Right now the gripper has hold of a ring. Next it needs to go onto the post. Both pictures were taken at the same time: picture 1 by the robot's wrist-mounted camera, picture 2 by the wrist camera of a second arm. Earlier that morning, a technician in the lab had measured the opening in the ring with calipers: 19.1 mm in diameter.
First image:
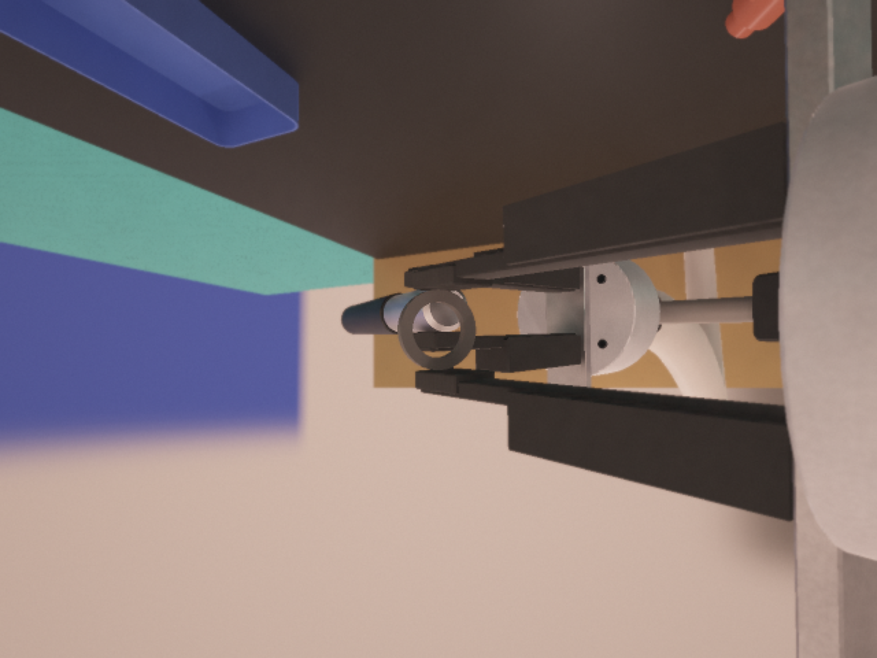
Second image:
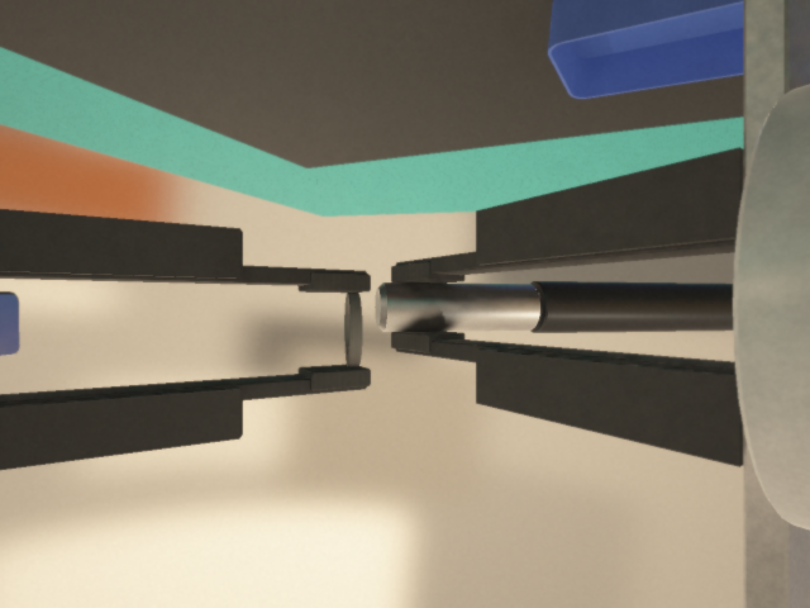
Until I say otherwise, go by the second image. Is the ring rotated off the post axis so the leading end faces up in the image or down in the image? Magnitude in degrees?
0 degrees

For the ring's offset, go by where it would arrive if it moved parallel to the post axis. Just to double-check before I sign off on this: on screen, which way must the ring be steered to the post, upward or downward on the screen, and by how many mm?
Upward, 8.0 mm

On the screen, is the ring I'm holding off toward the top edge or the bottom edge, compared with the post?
bottom

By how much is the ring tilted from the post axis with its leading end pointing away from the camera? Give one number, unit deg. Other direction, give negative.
0

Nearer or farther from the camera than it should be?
farther

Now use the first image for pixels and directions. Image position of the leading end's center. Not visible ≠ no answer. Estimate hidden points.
(435, 329)

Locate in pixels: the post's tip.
(447, 307)

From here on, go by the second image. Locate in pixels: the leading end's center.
(358, 329)

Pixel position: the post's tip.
(377, 307)

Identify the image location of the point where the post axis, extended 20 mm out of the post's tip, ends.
(321, 307)

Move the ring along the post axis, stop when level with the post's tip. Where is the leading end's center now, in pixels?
(374, 329)

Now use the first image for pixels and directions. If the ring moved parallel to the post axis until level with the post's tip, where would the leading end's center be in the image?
(429, 330)

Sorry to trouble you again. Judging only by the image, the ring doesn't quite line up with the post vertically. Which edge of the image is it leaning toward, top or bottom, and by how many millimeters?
Bottom, 7.7 mm

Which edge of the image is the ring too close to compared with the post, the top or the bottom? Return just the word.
bottom
